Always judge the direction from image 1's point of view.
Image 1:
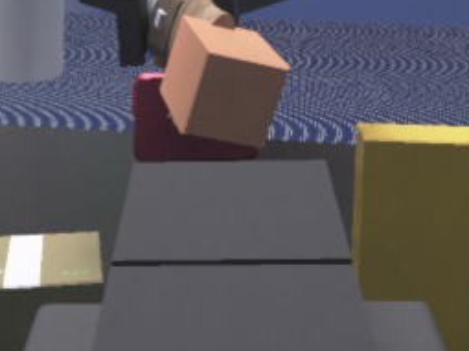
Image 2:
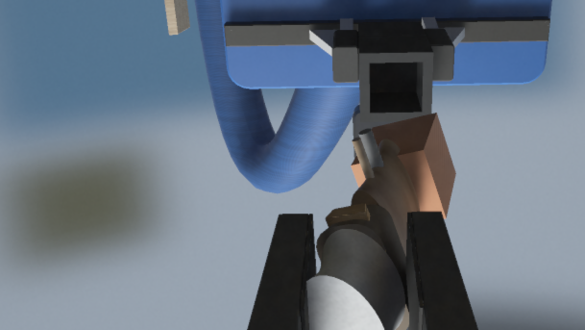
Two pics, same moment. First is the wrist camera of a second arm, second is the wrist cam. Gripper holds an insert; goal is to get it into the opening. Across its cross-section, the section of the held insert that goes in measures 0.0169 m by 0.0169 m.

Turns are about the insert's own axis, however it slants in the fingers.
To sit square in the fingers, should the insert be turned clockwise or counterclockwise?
counterclockwise
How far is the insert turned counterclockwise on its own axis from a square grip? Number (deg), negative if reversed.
-19
